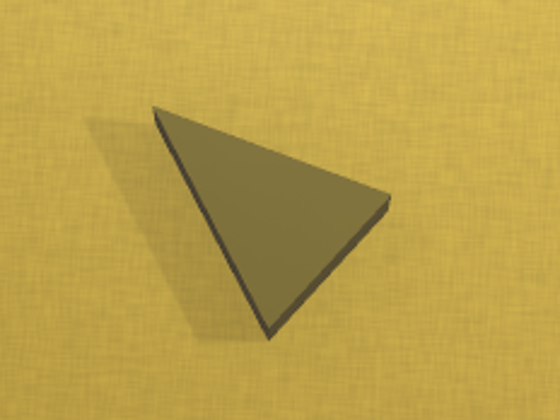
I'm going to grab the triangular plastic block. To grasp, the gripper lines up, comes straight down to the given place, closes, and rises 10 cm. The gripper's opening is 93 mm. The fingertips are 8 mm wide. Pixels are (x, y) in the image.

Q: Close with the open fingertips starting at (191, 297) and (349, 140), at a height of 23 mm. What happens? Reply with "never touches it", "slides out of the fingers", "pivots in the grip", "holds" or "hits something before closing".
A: holds
